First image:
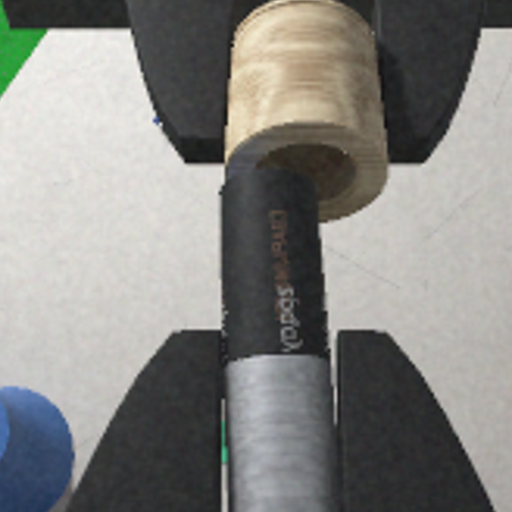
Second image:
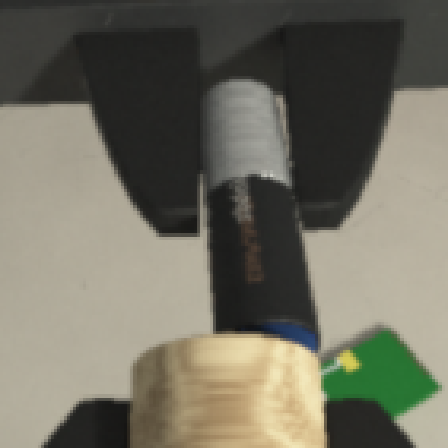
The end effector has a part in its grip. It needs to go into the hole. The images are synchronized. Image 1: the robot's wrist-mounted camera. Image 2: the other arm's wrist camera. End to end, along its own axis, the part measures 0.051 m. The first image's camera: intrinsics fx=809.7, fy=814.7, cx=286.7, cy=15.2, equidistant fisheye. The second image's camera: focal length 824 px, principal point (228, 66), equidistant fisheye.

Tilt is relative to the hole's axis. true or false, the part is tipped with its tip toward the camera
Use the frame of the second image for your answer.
true
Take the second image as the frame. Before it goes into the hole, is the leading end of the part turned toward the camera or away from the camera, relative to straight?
toward
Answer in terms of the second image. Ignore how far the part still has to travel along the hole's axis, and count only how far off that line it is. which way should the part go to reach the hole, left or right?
left
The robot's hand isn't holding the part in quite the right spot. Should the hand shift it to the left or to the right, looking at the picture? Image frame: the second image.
It should shift it to the left.
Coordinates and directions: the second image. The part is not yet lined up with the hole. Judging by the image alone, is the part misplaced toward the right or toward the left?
Toward the right
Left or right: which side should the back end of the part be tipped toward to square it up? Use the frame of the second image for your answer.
Right
